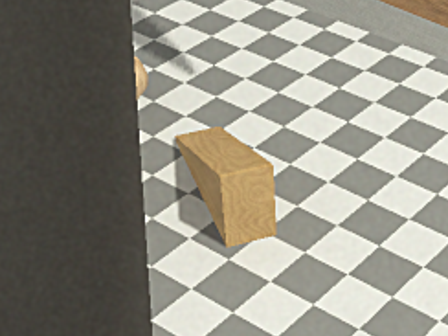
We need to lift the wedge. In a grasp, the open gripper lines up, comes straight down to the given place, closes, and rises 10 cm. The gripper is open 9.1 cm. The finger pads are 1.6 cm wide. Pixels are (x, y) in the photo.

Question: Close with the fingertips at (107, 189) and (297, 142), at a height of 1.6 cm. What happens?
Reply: It's held firmly, and lifts cleanly.
